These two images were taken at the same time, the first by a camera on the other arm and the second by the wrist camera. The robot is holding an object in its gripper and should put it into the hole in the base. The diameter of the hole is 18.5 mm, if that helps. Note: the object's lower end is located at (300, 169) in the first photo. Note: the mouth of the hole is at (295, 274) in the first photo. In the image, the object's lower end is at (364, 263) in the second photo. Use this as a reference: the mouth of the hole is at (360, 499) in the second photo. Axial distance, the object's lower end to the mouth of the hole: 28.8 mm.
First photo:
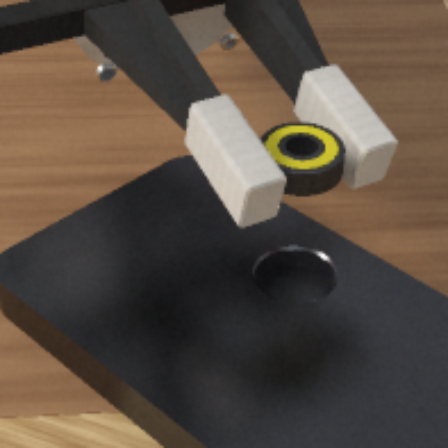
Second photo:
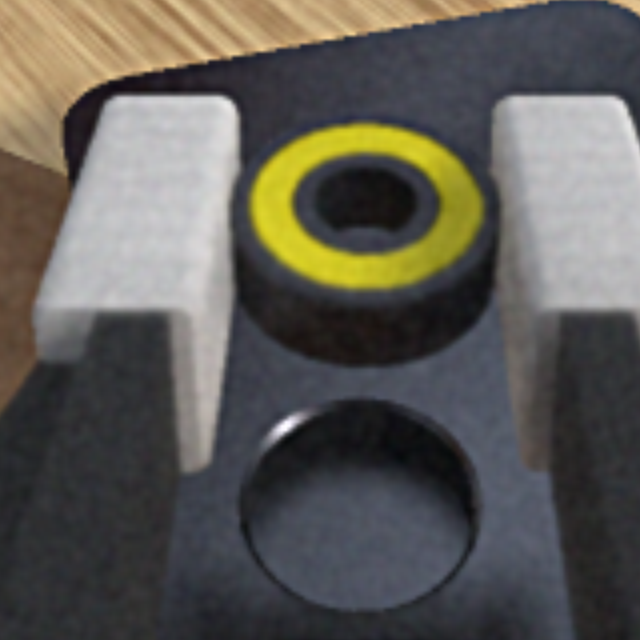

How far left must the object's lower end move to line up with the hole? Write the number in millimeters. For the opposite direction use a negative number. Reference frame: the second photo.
0
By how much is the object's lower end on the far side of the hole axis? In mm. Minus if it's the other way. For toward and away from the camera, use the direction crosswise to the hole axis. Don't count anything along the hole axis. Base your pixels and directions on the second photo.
0
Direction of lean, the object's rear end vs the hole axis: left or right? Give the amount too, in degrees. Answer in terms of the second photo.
right, 1°
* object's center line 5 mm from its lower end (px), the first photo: (301, 149)
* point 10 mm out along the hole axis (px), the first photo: (296, 239)
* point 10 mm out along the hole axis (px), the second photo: (361, 426)
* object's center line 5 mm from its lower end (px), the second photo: (365, 210)
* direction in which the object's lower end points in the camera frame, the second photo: [-0.02, 0.77, 0.64]
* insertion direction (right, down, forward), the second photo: [-0.01, 0.74, 0.67]
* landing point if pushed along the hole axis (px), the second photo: (360, 499)
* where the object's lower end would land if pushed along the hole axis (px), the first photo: (295, 274)
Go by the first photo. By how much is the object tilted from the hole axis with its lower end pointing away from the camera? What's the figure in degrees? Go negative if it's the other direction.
+2
